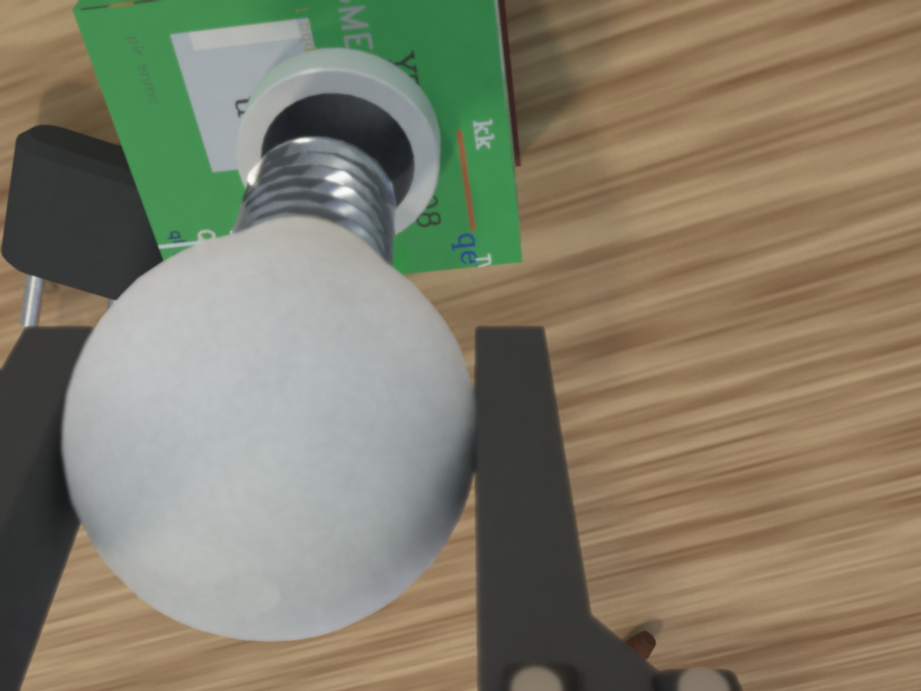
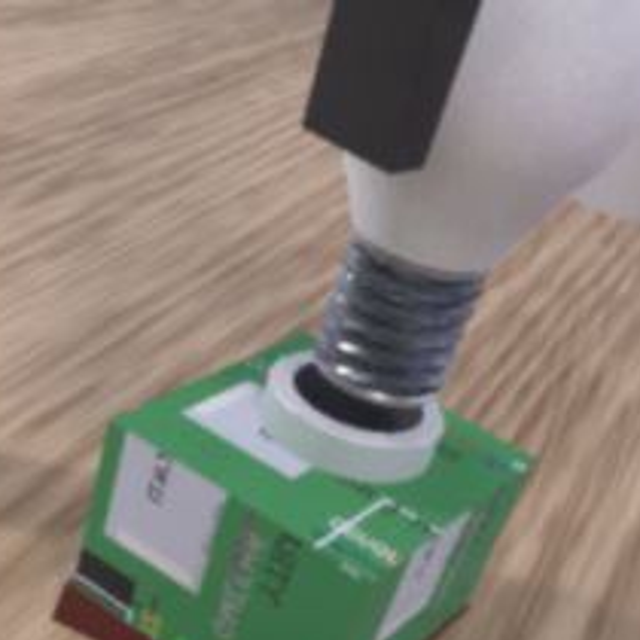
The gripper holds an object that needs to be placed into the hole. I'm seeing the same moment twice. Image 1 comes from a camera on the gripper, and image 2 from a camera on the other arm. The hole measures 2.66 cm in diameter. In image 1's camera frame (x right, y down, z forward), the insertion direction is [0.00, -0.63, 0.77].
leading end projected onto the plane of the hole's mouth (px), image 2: (363, 406)
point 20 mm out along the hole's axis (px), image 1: (326, 227)
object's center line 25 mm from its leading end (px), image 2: (422, 244)
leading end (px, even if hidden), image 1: (321, 200)

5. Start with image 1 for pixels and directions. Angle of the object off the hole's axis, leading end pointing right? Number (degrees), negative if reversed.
0

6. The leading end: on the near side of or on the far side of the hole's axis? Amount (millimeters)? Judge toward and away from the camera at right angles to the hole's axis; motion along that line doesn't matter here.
far side, 3.7 mm

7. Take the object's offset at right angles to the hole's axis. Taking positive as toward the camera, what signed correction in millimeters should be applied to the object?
+3.7 mm
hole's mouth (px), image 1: (338, 163)
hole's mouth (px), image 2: (358, 395)
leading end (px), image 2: (375, 374)
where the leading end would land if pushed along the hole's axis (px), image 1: (325, 180)

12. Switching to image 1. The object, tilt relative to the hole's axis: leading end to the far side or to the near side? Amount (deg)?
far side, 1 deg
